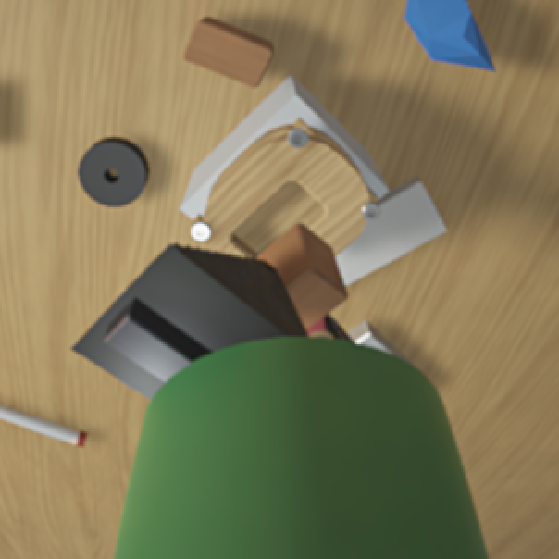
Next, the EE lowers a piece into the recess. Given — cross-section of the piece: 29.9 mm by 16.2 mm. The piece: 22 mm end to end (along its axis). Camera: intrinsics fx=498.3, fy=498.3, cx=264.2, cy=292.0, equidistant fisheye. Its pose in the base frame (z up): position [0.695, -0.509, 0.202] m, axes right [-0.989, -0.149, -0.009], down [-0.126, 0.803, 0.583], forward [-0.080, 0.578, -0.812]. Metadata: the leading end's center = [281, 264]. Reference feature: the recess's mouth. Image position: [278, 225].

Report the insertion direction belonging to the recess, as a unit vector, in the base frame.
[0.00, 0.00, -1.00]

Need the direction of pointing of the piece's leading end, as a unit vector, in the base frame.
[0.13, -0.10, -0.99]

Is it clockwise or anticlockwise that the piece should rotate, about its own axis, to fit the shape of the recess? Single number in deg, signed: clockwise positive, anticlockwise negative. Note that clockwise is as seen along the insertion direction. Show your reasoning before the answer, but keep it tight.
Across its leading end, its midline runs from [249, 291] to [315, 235]
Matched to the recess, that would run from [249, 291] to [315, 235]
So it's rolled about 0°
Answer: 0

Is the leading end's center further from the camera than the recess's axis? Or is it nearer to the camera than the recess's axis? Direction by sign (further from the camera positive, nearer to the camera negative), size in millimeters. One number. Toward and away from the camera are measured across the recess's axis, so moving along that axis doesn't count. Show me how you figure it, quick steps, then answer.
Leading end at [281, 264], recess at [278, 225]
Gap along the axis ≈ 21.8 mm
Pushed straight in, it lands at [279, 229]
Its miss has a component of 4.4 px further from the camera
Scale that way ≈ 2.61 px/mm
Offset = 4.4 / 2.61 = 1.7 mm
Answer: +1.7

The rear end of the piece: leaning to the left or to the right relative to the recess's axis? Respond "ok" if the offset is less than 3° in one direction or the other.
Right

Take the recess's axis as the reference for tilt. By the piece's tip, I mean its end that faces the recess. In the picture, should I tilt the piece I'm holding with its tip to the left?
No
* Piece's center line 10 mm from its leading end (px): [285, 286]
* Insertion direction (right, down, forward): [0.01, -0.58, 0.81]
